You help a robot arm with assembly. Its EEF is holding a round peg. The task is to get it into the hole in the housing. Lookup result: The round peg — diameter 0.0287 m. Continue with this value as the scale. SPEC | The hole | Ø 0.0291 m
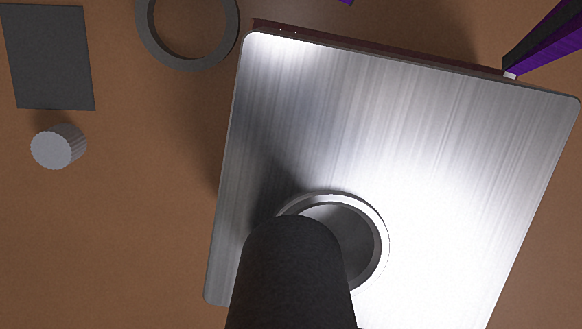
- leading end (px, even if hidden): [291, 256]
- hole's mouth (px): [327, 250]
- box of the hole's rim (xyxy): [280, 207, 375, 290]
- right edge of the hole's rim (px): [375, 246]
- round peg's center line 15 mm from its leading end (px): [291, 287]
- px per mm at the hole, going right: 3.3
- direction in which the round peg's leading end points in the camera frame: [0.00, -0.32, 0.95]
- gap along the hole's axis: 6.2 mm
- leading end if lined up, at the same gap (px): [329, 261]
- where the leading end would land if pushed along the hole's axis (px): [291, 245]
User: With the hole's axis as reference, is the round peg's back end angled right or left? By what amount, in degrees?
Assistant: 1° left
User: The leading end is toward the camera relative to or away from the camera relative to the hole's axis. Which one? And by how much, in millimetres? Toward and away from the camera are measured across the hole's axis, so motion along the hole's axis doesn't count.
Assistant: 3.0 mm toward
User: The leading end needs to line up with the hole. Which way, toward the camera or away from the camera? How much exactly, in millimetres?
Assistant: 3.0 mm away
